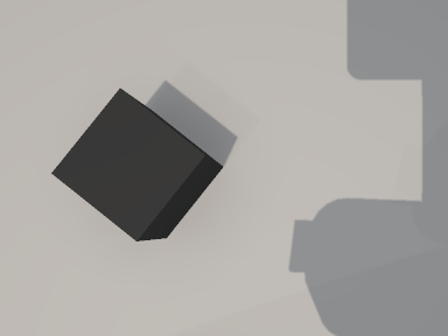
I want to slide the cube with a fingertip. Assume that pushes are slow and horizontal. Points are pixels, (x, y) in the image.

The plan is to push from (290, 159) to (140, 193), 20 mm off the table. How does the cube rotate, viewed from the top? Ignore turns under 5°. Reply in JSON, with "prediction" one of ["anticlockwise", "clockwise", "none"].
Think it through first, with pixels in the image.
In the image, it goes mostly left.
The center of mass is at (145, 169).
The push's line passes below the center of mass.
Pushing left, below the center of mass, turns it clockwise.
Answer: {"prediction": "clockwise"}
